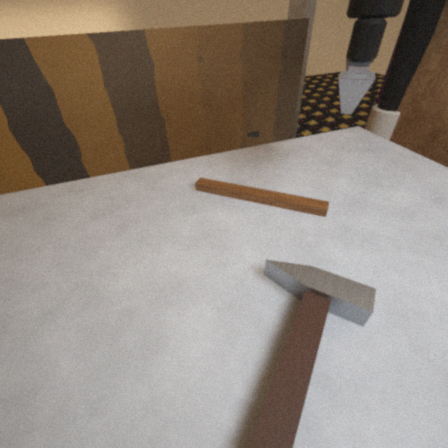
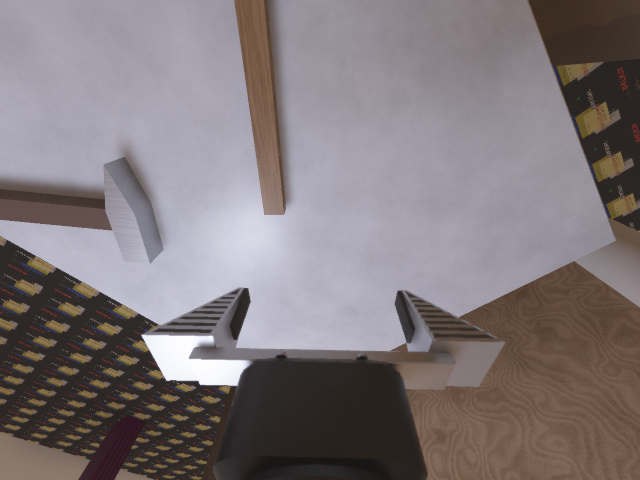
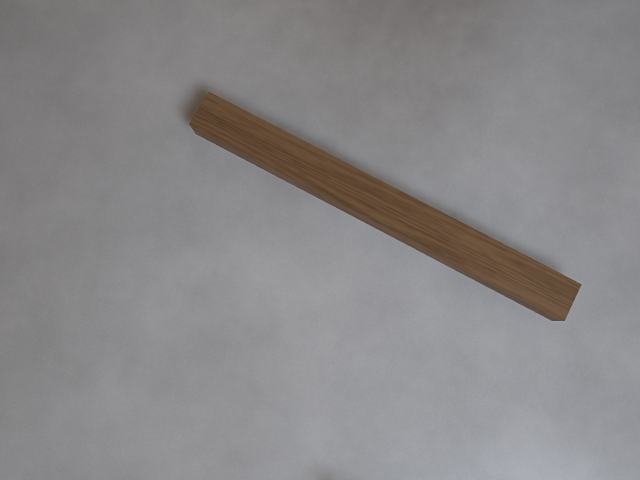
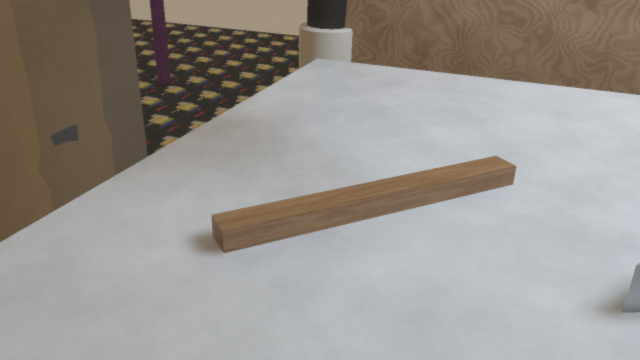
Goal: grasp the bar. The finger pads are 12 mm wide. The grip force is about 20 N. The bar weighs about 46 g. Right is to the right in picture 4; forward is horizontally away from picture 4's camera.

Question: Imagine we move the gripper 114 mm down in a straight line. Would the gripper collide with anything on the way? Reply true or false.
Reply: false
